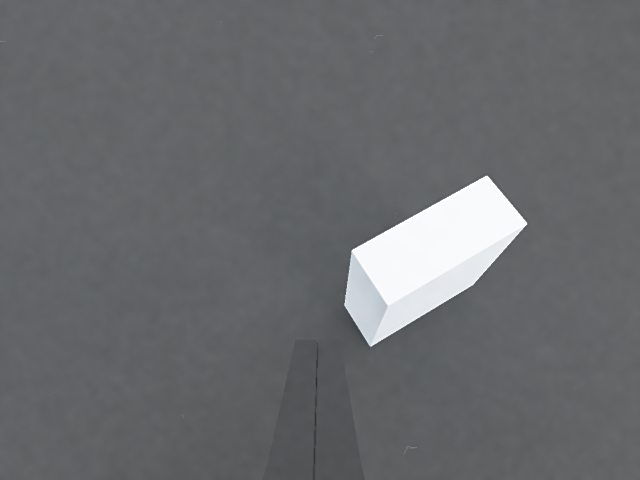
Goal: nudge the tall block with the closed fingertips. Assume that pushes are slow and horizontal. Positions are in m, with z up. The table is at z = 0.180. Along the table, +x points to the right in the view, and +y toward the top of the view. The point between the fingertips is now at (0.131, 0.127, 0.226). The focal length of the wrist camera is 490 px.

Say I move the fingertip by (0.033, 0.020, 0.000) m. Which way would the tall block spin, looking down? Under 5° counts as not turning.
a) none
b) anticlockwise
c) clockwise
b

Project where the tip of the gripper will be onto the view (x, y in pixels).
(420, 291)

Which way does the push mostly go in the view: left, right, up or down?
right

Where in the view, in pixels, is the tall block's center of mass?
(422, 270)

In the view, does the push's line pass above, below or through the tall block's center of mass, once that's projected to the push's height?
Below it

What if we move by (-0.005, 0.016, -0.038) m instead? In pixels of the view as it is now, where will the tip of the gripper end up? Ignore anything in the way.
(305, 330)

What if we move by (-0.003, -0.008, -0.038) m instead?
(312, 393)
